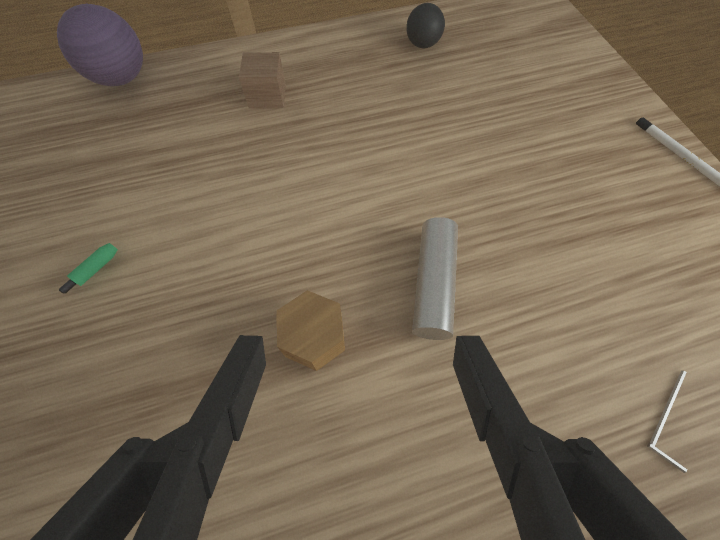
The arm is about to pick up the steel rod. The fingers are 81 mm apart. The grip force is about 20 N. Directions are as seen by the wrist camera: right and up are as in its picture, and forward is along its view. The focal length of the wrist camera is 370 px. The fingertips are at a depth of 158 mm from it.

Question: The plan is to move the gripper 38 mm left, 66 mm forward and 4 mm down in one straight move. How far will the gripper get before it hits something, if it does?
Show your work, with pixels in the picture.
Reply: Path of the gripper's tip: (359, 350) to (297, 332)
Height above the table: 102 mm to 41 mm
Nothing is in the way.
Answer: All the way
